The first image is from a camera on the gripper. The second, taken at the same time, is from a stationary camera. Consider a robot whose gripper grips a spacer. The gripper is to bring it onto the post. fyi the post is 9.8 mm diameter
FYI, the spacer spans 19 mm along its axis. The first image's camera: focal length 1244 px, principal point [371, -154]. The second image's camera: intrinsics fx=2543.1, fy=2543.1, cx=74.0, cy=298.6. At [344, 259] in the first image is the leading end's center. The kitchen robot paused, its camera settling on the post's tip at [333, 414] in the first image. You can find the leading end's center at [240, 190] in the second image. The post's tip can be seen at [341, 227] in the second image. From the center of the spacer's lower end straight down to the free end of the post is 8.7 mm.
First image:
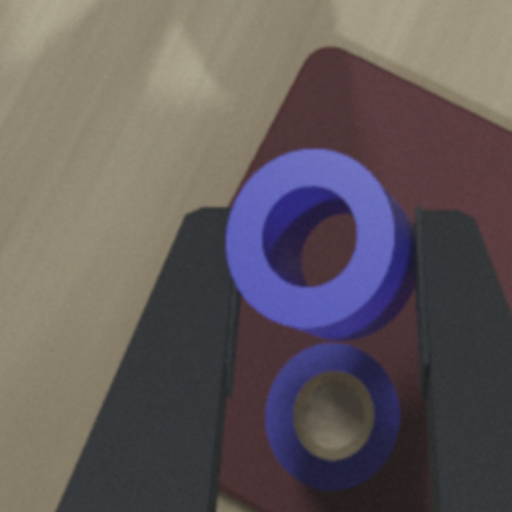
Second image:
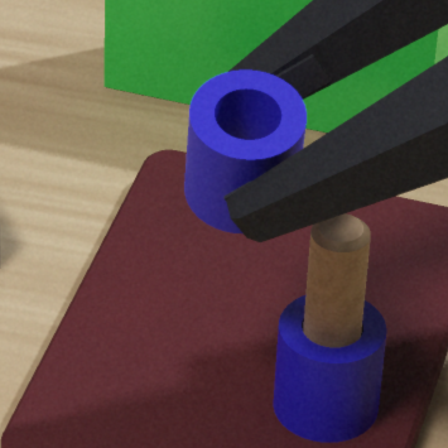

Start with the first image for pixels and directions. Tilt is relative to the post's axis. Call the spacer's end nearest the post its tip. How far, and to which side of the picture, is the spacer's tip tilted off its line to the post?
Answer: 12° to the right
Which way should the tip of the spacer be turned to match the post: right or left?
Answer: Left
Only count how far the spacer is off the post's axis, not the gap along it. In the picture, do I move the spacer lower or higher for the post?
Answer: Move it lower in the picture.
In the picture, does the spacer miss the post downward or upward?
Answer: It misses upward in the picture.
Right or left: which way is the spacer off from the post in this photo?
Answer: It's off to the right.
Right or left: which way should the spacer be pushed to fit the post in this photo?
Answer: It should be pushed to the left.
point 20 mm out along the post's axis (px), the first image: [334, 413]
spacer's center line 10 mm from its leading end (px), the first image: [326, 247]
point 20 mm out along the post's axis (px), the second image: [349, 130]
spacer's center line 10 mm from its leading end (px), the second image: [244, 150]
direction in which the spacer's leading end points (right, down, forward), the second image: [-0.01, 0.59, 0.81]
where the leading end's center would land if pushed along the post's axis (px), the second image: [238, 231]
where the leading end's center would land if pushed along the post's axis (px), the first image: [343, 267]
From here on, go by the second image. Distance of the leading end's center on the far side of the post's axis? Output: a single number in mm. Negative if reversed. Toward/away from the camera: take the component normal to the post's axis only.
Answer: -2.9
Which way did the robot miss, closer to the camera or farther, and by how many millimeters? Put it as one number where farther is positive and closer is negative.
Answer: -2.9 mm
